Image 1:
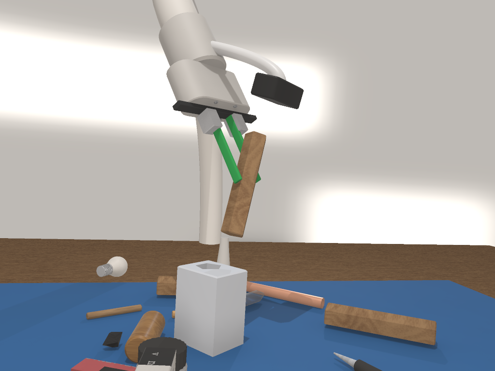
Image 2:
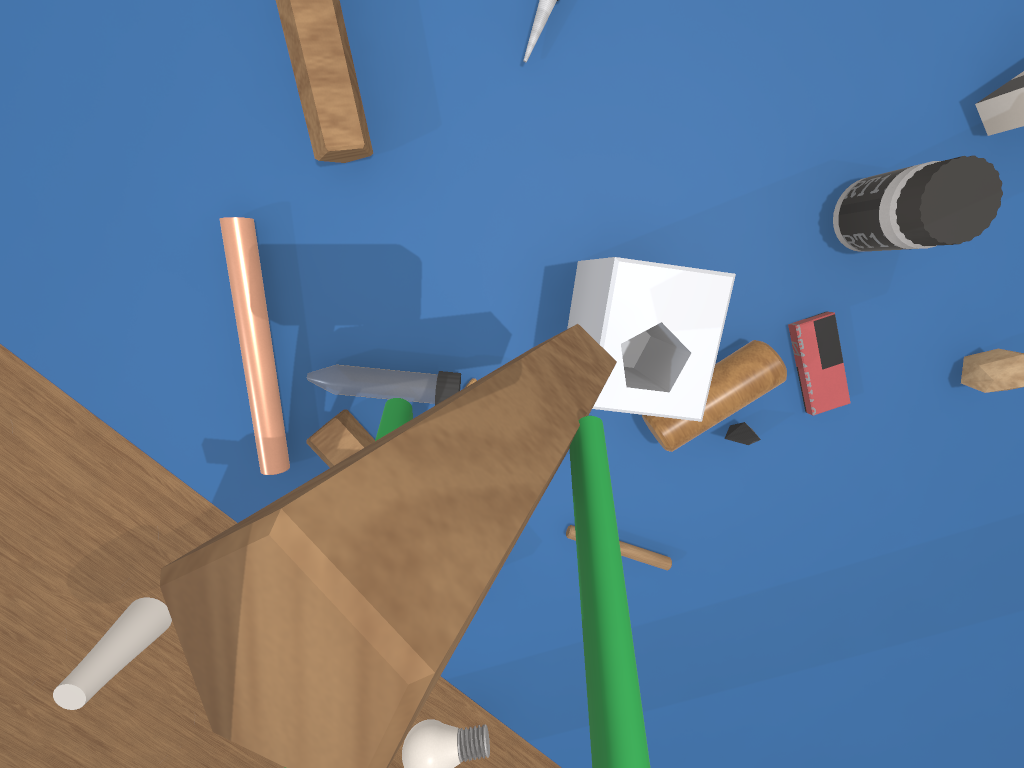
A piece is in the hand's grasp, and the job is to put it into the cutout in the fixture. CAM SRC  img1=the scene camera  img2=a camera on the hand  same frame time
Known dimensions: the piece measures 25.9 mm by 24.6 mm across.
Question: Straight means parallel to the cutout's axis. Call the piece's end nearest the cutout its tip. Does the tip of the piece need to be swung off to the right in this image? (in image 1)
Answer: Yes.
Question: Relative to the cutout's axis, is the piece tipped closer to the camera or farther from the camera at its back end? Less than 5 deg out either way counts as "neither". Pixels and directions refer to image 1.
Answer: Farther
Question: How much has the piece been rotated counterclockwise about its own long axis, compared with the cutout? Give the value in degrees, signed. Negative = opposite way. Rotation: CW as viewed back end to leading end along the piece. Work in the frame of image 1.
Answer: +1.4
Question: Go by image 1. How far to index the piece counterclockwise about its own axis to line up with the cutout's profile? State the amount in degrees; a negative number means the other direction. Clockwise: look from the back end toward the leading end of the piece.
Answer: -1.4
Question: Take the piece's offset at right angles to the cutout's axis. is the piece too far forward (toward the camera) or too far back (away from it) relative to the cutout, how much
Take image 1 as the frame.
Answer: too far back, 27 mm
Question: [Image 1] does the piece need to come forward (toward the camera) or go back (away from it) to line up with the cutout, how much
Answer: forward, 27 mm
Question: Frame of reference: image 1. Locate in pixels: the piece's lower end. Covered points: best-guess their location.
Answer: (232, 234)
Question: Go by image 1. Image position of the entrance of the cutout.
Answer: (209, 266)
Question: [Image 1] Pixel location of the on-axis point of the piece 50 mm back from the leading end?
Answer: (243, 191)
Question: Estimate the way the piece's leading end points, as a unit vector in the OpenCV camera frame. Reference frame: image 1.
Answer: [-0.23, 0.94, -0.26]
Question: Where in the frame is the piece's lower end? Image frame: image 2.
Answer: (572, 367)
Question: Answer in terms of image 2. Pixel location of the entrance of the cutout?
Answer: (654, 360)
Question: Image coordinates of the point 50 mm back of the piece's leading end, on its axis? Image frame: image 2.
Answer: (525, 415)
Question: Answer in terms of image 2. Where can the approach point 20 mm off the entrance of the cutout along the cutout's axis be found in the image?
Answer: (673, 371)
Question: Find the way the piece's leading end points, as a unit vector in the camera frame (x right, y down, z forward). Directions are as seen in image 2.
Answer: [0.31, -0.23, 0.92]
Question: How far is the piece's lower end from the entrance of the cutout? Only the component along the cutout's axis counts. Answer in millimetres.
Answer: 30 mm
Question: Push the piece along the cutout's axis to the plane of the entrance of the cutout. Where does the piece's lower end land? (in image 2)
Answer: (559, 351)
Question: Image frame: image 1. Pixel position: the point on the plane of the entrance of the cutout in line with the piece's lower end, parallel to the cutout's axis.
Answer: (231, 261)
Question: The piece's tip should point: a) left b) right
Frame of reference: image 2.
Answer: a
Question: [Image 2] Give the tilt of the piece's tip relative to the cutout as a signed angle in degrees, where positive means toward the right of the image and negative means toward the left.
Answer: +20.4°
